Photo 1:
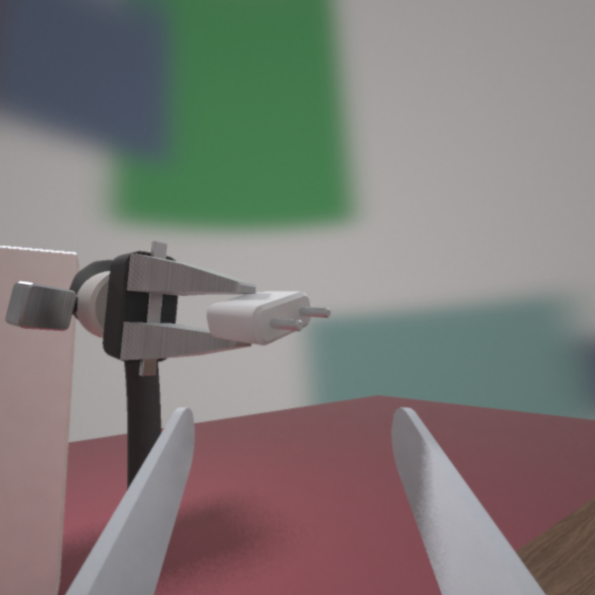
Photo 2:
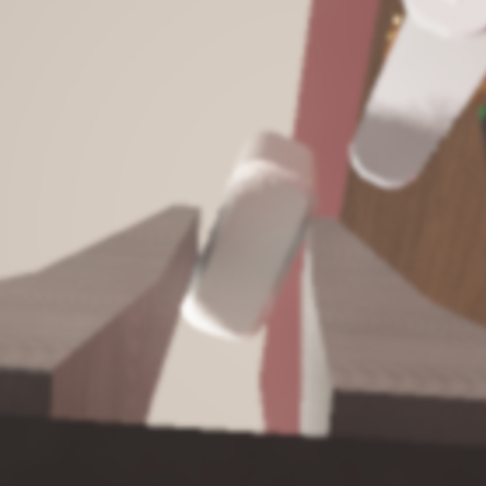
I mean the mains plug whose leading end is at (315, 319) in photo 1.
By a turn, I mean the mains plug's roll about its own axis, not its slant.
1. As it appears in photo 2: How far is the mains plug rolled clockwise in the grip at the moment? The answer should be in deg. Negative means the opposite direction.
18
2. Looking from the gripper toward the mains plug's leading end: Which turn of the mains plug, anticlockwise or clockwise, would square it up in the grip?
Anticlockwise
